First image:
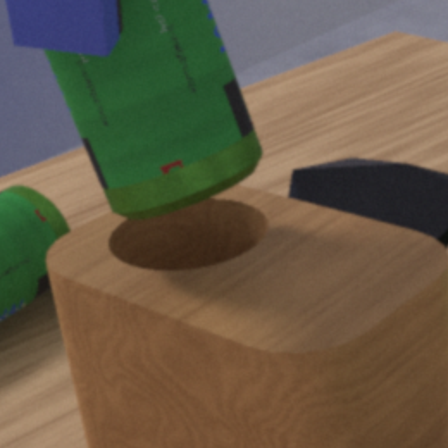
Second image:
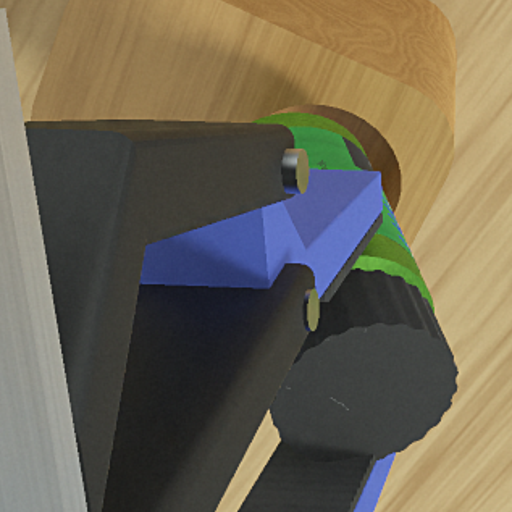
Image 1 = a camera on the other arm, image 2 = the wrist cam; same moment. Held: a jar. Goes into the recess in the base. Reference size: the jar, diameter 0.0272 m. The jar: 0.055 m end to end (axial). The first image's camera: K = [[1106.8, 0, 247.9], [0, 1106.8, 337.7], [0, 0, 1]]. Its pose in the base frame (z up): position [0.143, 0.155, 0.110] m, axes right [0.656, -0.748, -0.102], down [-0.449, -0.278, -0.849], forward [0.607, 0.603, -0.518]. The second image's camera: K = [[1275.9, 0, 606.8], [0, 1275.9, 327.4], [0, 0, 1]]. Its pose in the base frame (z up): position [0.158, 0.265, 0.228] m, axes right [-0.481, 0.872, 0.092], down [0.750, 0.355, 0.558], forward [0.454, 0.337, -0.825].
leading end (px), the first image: (191, 191)
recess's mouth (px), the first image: (188, 232)
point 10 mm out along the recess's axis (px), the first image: (180, 180)
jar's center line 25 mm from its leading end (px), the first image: (134, 47)
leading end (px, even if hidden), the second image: (285, 177)
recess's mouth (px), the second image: (319, 180)
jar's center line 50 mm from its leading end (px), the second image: (359, 374)
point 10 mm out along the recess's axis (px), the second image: (313, 207)
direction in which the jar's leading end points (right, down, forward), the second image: [-0.38, -0.63, 0.68]
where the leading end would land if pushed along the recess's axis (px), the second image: (293, 149)
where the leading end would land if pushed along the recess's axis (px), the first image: (199, 248)

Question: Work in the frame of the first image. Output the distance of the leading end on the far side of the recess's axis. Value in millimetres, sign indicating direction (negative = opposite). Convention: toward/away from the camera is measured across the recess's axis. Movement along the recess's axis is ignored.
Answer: -6.9

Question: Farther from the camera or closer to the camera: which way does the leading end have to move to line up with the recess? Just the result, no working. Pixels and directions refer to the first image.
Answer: farther

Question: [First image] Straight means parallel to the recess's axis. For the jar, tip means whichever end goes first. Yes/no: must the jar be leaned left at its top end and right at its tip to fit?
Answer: no

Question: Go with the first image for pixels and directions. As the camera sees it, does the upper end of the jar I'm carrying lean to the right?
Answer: No

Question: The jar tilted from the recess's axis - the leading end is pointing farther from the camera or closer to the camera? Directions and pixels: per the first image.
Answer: closer

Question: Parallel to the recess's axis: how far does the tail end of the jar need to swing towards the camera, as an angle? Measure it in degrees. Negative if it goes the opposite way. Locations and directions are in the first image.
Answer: 13

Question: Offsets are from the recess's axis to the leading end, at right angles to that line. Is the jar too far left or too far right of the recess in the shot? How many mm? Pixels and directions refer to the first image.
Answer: Right, 1.5 mm
